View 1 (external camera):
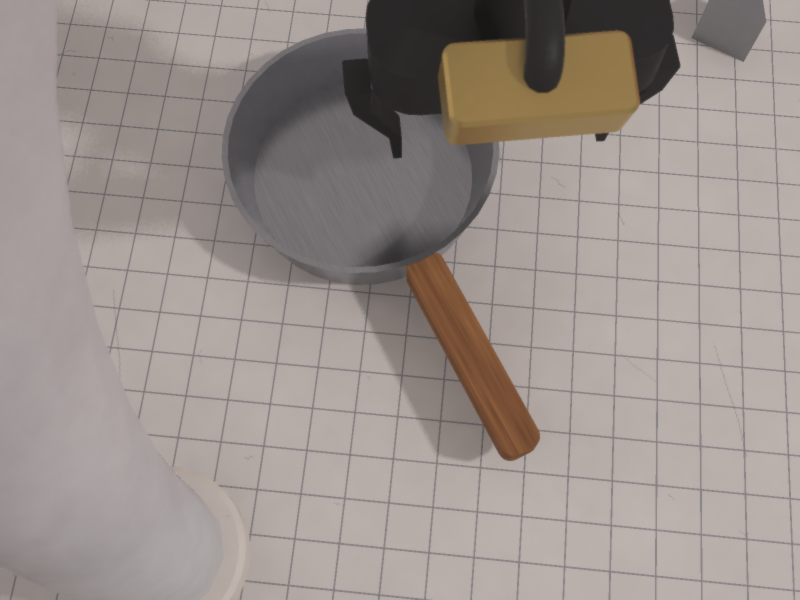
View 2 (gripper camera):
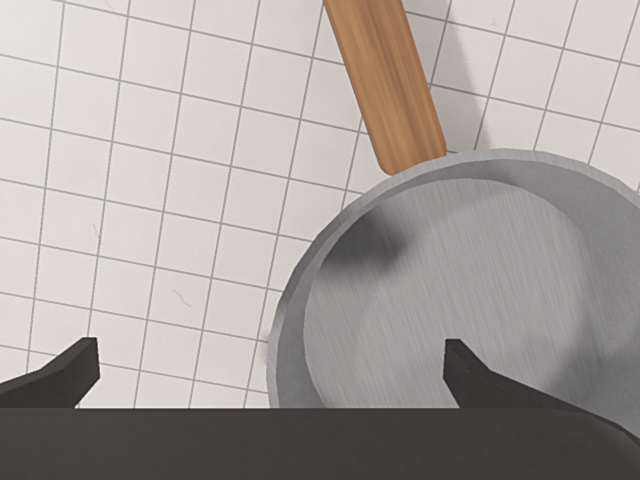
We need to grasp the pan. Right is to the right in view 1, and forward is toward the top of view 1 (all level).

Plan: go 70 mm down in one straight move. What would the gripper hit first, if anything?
The pan
